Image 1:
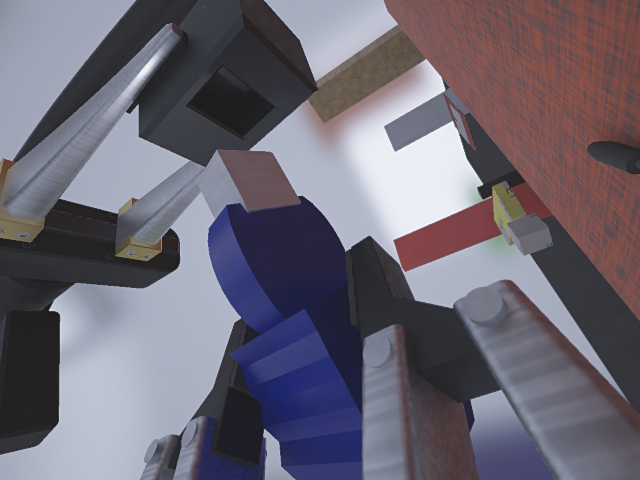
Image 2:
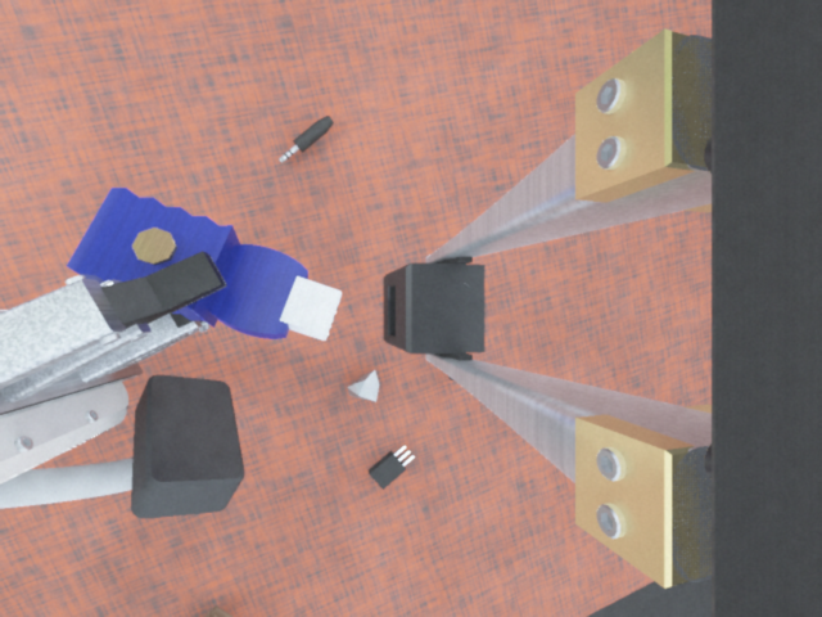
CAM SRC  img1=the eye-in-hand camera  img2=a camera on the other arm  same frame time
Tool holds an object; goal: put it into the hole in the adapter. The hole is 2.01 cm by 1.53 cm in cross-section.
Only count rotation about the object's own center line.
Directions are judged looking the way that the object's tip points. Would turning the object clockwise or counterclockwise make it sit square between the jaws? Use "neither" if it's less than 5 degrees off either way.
clockwise
